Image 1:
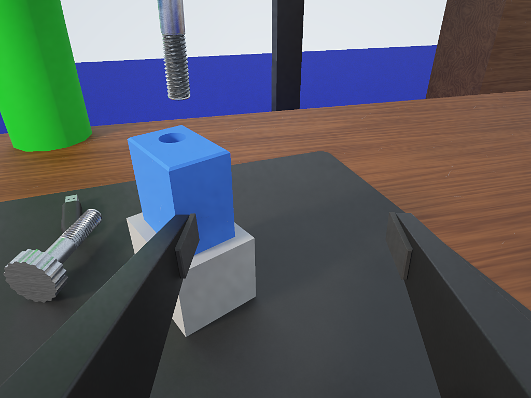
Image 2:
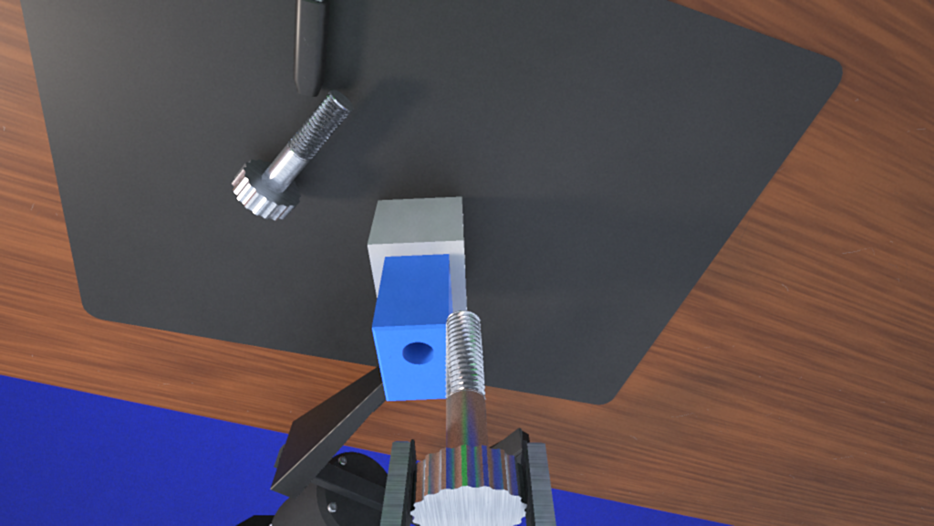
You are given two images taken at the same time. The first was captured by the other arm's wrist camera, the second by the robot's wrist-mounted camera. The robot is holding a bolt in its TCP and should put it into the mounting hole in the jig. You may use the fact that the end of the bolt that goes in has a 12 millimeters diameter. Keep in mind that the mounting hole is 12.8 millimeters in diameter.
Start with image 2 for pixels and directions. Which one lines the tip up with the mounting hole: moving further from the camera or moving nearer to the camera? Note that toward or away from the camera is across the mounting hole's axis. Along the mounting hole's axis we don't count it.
further

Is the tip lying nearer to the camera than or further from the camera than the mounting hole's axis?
nearer

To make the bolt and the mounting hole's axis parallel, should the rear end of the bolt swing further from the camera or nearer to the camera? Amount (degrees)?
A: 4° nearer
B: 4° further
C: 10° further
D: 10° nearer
A

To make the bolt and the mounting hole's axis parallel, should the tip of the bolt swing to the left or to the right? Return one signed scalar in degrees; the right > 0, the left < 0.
0

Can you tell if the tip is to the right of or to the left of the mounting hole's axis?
right
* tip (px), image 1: [179, 96]
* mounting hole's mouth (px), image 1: [172, 137]
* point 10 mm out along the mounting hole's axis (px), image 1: [169, 117]
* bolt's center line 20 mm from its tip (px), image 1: [175, 57]
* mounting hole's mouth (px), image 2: [418, 353]
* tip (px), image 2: [463, 321]
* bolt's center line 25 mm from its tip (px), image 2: [465, 381]
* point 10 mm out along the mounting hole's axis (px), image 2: [416, 373]
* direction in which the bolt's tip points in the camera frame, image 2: [-0.03, -0.63, 0.78]
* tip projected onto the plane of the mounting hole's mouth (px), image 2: [462, 301]
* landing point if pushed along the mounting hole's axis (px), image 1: [181, 115]
